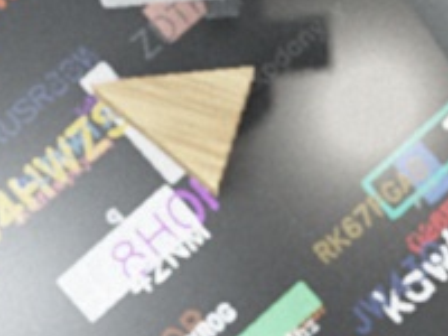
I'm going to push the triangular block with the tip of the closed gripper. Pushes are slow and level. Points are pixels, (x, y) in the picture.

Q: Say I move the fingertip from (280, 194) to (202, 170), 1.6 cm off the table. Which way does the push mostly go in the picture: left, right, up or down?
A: left

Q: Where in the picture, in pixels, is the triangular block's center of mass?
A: (186, 119)

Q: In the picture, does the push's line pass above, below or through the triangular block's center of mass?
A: Below it

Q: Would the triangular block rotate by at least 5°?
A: Yes.
